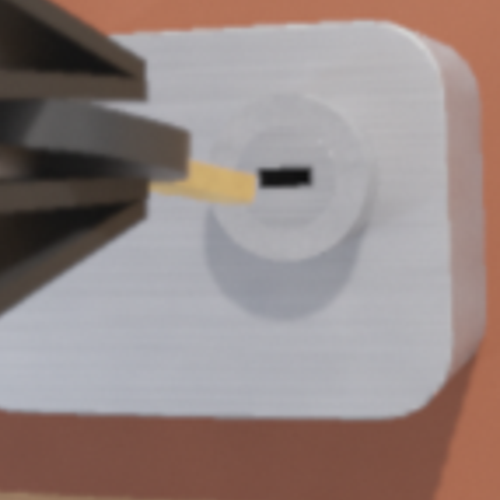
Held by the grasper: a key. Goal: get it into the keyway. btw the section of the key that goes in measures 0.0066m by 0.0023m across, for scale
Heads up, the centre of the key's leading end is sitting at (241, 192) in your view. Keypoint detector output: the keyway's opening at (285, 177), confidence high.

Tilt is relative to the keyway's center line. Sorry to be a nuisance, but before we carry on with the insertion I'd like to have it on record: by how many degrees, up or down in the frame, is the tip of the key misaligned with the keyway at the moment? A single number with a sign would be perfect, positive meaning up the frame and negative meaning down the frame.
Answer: -8.7°
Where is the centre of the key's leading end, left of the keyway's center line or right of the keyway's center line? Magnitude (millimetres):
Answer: 7.1 mm right
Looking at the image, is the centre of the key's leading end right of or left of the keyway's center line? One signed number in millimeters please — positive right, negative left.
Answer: 7.1
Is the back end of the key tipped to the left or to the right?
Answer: left
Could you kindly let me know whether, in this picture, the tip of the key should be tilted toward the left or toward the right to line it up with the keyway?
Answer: The tip should be tilted toward the left.
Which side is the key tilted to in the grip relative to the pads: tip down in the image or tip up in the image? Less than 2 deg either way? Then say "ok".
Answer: down
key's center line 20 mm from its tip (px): (111, 163)
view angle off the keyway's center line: 15.9 deg
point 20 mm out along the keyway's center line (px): (234, 182)
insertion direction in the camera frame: [0.17, -0.01, 0.99]
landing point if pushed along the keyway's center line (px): (342, 180)
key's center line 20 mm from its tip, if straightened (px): (165, 201)
